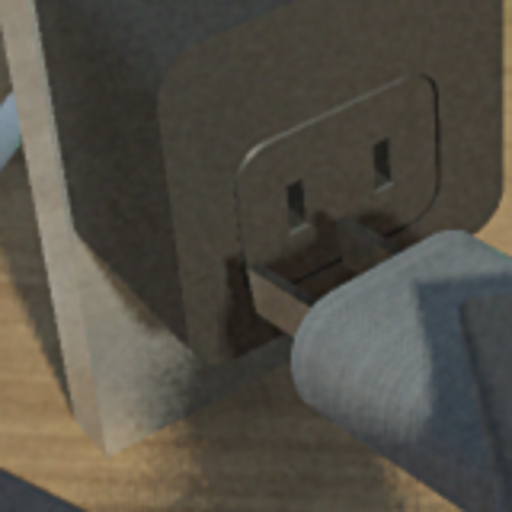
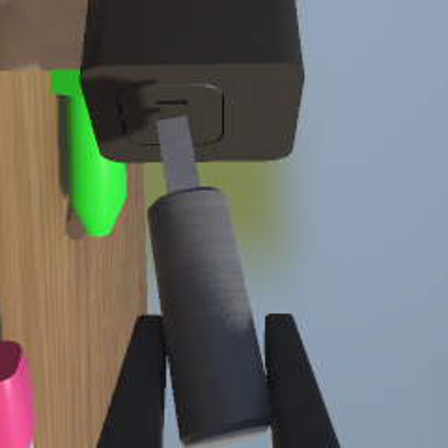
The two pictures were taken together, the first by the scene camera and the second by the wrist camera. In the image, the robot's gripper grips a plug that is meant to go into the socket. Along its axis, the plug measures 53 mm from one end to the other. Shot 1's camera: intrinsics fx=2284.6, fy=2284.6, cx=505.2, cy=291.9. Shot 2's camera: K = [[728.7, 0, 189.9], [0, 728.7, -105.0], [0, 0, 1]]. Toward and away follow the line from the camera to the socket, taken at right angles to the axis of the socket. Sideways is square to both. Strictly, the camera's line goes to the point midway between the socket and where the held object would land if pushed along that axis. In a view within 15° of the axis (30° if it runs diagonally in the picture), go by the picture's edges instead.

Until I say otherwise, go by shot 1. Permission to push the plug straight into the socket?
Not yet. Tilt the plug's tail end 8° down in the image and 8° away from the camera, pivoting on its tip. Shift the plug 10.2 mm up in the image and 7.2 mm away from the camera. Then guide it straight in.
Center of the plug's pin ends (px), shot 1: [299, 262]
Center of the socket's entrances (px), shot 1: [341, 185]
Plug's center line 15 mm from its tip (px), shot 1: [377, 310]
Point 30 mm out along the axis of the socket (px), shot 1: [492, 318]
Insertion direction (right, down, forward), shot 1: [-0.62, -0.53, 0.58]
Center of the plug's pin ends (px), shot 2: [172, 130]
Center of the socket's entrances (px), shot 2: [172, 116]
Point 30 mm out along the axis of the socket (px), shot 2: [169, 254]
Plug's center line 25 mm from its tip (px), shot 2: [195, 255]
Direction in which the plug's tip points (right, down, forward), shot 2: [-0.19, -0.74, 0.64]
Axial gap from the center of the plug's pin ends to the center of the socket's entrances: 9.3 mm
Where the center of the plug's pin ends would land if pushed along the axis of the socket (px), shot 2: [173, 90]
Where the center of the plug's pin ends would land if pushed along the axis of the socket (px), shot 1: [255, 221]

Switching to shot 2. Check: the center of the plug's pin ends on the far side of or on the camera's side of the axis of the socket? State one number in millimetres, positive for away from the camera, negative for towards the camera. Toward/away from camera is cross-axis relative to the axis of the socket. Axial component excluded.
-12.5

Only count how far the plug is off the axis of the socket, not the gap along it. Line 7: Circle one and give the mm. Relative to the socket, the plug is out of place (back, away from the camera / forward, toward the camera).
Forward, toward the camera, 12.5 mm
